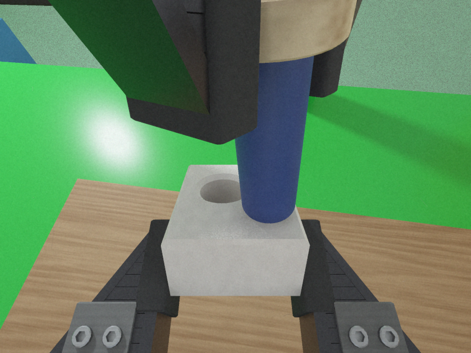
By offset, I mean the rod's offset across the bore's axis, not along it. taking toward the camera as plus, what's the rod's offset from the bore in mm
+12 mm
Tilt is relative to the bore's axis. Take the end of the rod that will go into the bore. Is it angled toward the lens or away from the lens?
Away from the lens
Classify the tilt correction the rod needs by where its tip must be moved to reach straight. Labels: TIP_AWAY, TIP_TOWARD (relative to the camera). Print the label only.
TIP_TOWARD
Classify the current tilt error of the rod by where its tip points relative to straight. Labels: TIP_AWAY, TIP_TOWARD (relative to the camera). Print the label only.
TIP_AWAY
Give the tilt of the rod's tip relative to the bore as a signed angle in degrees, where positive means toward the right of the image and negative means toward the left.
+4°
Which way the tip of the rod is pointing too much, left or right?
It points too much to the right.
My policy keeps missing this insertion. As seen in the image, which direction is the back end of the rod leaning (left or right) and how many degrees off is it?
Left, 4 degrees
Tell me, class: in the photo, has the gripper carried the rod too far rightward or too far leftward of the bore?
It has carried it too far rightward.
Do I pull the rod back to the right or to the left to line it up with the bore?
left
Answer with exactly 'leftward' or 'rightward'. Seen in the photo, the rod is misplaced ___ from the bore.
rightward
